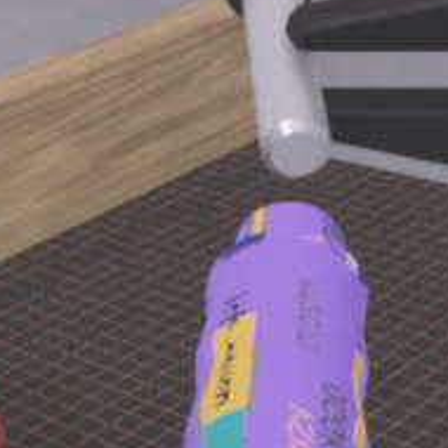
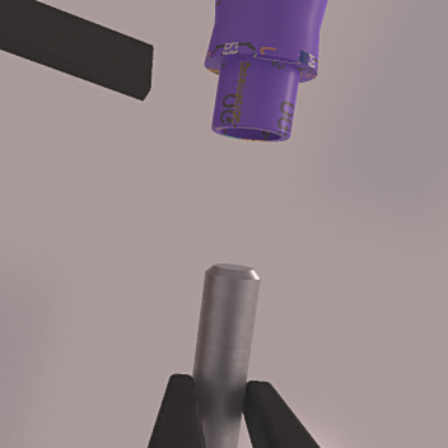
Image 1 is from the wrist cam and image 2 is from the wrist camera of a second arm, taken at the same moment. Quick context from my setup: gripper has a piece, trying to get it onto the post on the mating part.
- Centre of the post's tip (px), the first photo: (296, 153)
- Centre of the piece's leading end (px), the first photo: (289, 247)
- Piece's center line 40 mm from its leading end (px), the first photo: (277, 419)
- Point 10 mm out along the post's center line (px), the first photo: (302, 189)
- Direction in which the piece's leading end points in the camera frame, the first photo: [0.17, -0.61, 0.77]
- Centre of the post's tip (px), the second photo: (233, 267)
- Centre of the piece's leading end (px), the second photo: (250, 134)
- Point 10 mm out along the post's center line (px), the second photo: (240, 217)
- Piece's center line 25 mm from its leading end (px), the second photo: (269, 8)
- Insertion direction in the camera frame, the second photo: [-0.09, 0.98, 0.20]
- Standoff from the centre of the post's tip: 26.5 mm
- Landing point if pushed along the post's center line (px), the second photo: (233, 264)
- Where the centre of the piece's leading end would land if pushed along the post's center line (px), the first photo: (276, 148)

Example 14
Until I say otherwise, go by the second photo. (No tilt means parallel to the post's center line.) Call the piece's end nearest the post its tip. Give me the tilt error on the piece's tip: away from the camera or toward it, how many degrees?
Toward the camera, 8°

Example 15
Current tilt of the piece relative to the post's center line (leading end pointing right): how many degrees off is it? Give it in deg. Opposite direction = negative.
-1

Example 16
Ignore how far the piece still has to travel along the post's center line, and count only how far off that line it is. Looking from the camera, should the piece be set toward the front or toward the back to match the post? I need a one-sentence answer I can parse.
It should be set toward the front.

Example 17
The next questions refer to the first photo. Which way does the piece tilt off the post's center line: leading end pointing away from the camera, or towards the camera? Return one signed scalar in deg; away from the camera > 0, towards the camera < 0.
+5
